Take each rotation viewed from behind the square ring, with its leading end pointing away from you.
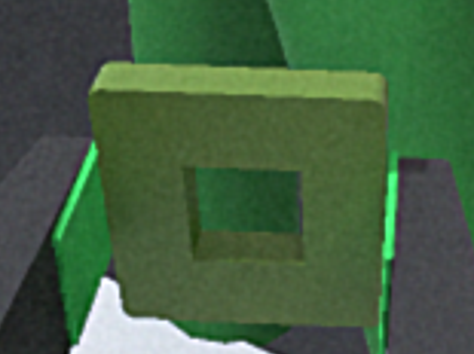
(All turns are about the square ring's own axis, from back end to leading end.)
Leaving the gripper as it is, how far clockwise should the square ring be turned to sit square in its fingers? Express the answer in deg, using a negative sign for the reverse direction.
1.7
